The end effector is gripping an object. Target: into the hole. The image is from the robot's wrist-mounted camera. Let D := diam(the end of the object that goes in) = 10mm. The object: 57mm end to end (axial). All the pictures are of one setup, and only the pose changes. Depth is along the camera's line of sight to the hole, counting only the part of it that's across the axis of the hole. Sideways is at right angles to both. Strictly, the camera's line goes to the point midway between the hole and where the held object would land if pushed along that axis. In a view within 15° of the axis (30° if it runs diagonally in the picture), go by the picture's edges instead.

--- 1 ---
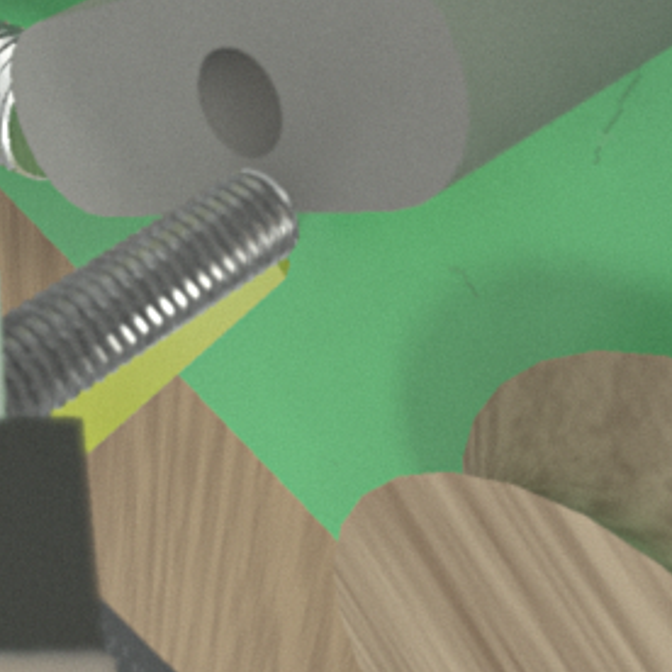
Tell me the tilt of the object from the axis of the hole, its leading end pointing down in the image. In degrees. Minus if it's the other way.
-2
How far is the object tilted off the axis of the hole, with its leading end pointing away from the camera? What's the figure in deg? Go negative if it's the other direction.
1
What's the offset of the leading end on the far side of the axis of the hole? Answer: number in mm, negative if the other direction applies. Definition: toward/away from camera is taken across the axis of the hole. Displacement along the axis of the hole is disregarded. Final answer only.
4.1

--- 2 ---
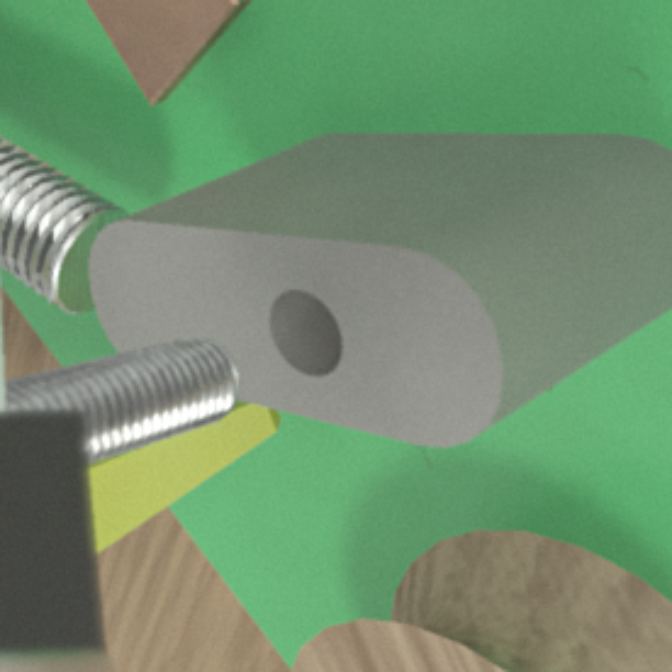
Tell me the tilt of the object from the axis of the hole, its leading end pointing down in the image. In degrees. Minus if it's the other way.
7
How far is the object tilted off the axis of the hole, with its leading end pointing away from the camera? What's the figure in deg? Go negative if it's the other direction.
18
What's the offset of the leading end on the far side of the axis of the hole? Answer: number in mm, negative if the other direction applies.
-1.4

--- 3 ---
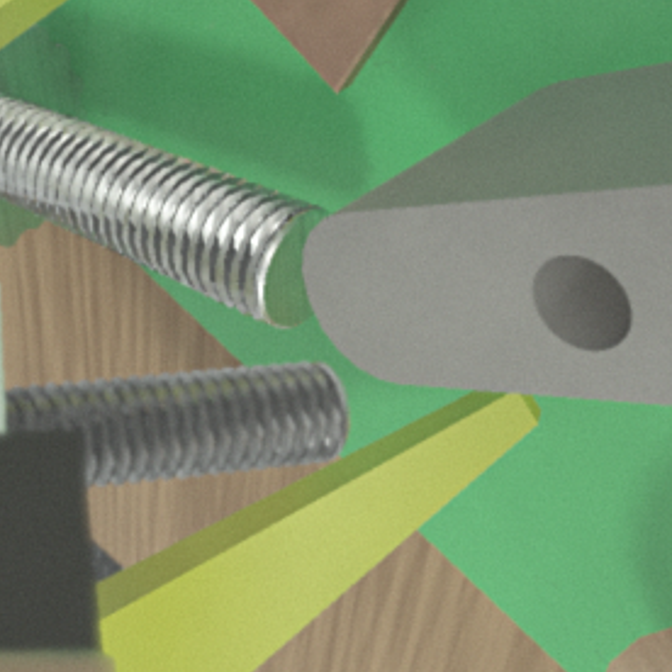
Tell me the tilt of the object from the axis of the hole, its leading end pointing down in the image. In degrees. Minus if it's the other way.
25
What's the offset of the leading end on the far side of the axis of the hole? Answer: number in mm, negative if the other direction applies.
2.8

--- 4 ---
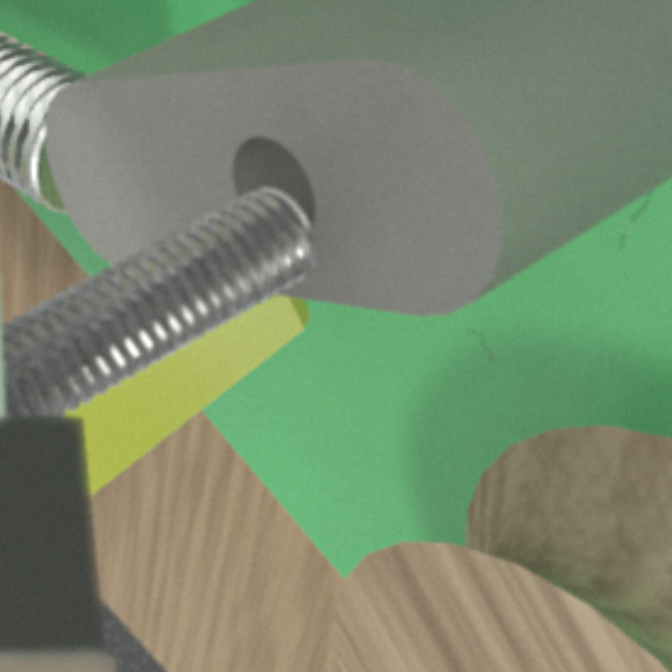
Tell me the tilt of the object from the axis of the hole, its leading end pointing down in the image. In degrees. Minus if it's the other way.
0
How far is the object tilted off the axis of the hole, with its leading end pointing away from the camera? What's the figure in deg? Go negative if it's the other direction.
0
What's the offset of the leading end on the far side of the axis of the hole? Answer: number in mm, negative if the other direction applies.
1.4

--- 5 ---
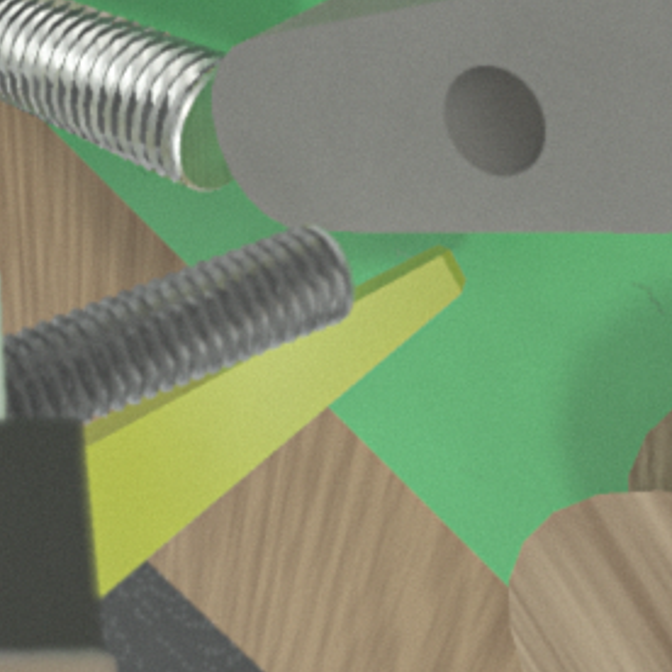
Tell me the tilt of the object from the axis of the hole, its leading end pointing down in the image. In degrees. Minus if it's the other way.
9
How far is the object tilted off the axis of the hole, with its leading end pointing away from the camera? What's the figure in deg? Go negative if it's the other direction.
-7
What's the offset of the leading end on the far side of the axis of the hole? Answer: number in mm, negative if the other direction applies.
6.6

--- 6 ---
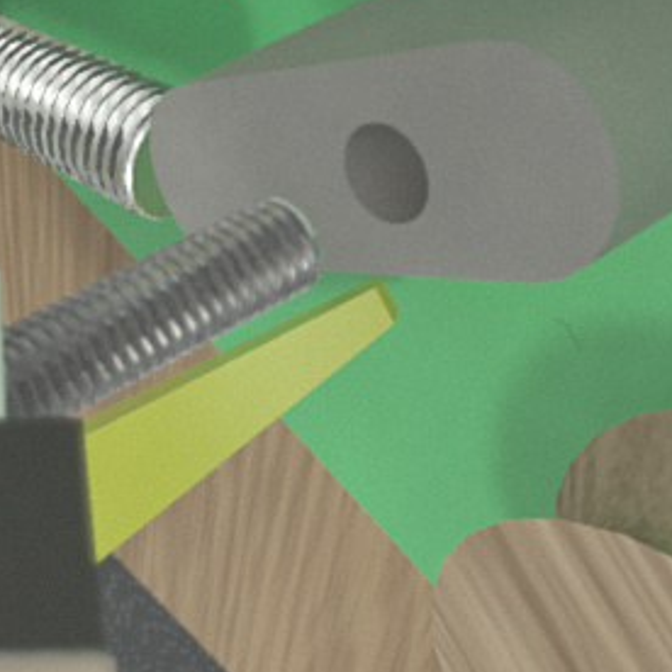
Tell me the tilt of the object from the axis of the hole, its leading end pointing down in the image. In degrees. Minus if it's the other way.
1
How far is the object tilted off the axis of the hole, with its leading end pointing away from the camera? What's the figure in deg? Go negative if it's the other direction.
0
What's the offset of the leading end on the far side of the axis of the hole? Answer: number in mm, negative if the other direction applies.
-1.0

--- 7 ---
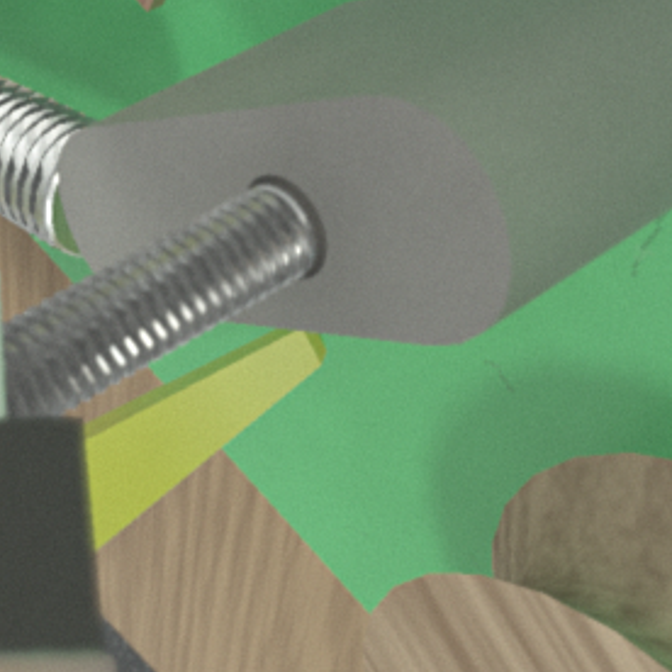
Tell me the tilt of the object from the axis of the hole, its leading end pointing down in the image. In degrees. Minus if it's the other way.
0
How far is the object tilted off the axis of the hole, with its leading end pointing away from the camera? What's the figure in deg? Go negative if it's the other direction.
0
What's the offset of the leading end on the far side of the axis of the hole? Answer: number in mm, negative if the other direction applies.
0.0

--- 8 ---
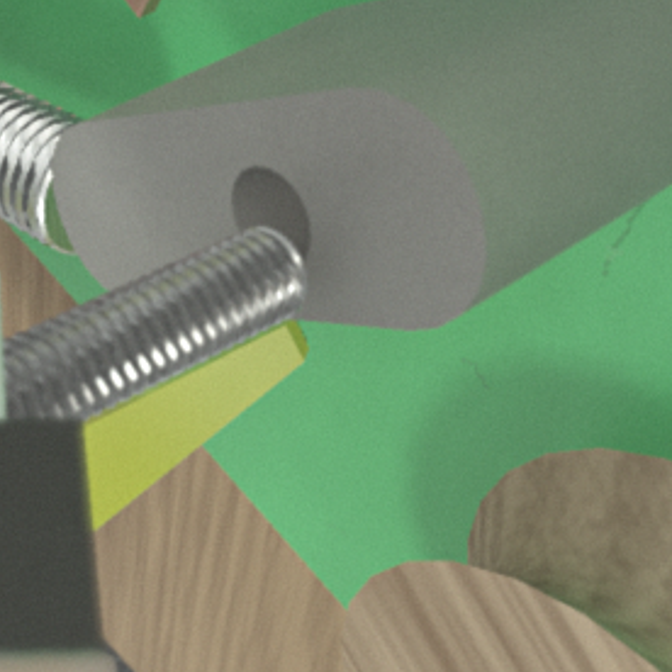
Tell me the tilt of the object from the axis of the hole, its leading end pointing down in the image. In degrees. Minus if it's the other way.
3
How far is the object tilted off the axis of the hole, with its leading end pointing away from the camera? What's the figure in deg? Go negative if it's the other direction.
3
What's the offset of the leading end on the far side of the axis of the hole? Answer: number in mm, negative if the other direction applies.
-0.2
